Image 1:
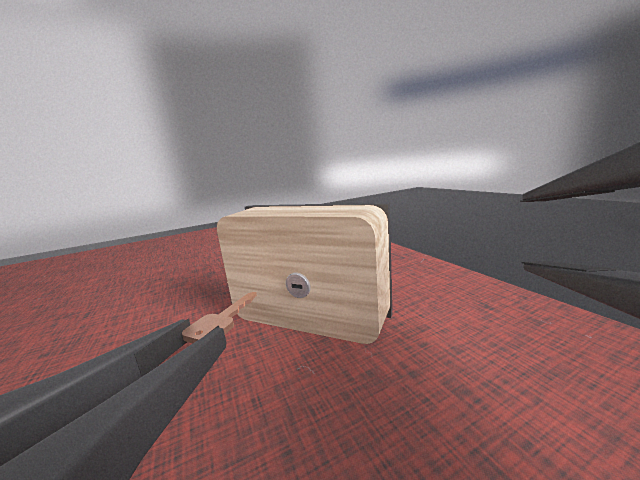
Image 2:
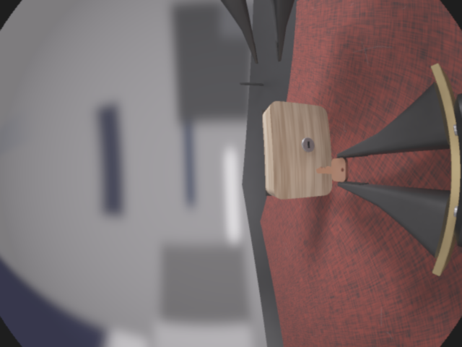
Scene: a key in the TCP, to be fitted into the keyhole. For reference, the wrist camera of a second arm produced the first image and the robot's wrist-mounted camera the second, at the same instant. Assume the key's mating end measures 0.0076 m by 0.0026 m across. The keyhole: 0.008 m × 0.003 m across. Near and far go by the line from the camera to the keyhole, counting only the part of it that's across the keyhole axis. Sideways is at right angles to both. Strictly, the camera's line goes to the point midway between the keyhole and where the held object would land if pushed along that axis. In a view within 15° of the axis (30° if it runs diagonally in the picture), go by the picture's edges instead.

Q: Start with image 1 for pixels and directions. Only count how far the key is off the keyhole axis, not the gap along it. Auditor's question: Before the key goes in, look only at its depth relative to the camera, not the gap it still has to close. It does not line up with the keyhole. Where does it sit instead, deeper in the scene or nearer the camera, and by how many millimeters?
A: Deeper in the scene, 26.7 mm
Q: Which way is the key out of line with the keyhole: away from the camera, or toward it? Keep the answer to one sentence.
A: It is out of line away from the camera.
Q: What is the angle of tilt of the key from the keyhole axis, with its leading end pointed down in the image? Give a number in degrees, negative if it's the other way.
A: 0
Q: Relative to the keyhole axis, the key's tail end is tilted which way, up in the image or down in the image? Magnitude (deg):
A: 0°
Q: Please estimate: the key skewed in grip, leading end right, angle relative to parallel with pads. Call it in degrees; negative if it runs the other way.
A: 0
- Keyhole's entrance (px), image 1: (296, 286)
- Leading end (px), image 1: (255, 293)
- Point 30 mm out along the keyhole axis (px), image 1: (270, 310)
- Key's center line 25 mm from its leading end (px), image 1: (229, 313)
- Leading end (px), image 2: (316, 169)
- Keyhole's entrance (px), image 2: (308, 144)
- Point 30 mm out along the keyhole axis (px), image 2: (323, 140)
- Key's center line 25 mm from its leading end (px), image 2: (329, 169)
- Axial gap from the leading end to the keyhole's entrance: 6.4 mm
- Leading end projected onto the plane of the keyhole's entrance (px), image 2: (314, 169)
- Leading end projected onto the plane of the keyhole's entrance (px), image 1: (260, 289)
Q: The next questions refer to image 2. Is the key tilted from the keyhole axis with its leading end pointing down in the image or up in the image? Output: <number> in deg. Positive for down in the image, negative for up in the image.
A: 0
